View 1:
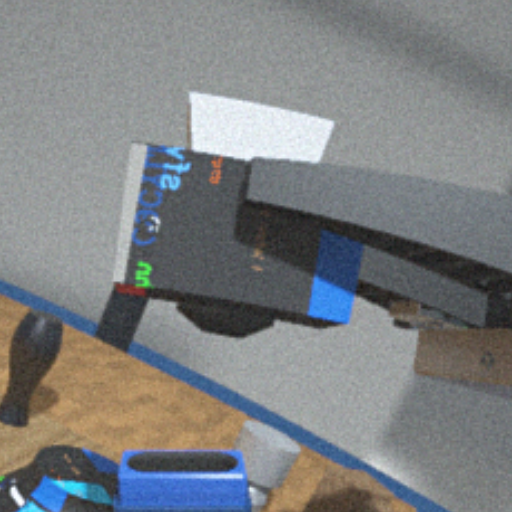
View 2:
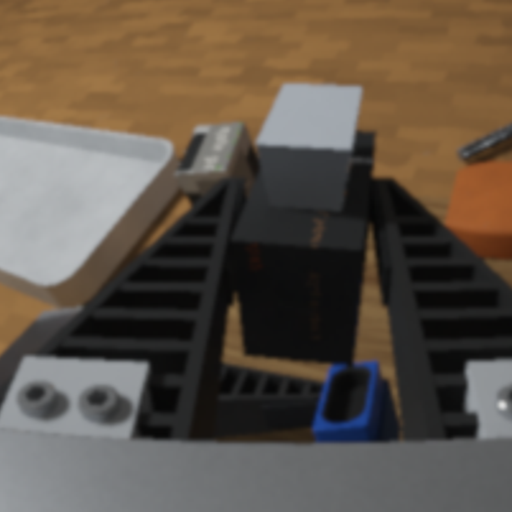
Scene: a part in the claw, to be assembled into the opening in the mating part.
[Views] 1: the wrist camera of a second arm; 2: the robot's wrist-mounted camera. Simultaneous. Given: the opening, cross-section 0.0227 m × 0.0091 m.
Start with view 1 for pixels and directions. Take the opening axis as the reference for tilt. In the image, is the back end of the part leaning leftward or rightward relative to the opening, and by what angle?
Rightward, 9°

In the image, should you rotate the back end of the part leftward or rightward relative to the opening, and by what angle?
Leftward, 9°

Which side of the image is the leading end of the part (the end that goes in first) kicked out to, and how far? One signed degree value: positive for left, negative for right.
9°

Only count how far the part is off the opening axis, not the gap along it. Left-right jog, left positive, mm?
8 mm

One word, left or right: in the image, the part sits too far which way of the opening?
right

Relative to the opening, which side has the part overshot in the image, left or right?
Right

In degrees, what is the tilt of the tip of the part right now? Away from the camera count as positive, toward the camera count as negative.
-17°

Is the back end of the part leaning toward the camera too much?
No
